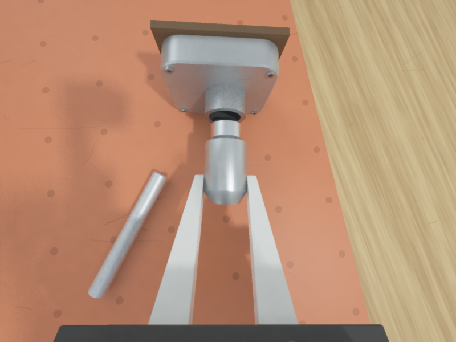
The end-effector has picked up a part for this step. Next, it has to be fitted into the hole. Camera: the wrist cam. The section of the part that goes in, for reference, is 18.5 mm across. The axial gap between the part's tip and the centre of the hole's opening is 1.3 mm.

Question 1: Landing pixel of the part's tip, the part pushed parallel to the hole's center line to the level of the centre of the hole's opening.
x=226, y=119

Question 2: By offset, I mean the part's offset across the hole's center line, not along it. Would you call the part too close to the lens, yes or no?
No

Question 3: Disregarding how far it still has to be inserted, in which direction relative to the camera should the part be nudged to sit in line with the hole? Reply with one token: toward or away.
toward

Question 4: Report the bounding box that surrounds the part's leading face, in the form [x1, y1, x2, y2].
[215, 117, 236, 125]

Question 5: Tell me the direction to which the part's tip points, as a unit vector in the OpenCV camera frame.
[0.01, -0.99, 0.15]

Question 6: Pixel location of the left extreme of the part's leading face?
x=215, y=121

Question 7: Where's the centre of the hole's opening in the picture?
x=224, y=117

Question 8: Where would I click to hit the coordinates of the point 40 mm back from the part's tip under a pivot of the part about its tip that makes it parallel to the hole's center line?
x=225, y=187

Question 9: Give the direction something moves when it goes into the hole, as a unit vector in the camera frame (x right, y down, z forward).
[0.01, -0.99, 0.15]

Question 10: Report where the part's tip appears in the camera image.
x=226, y=121
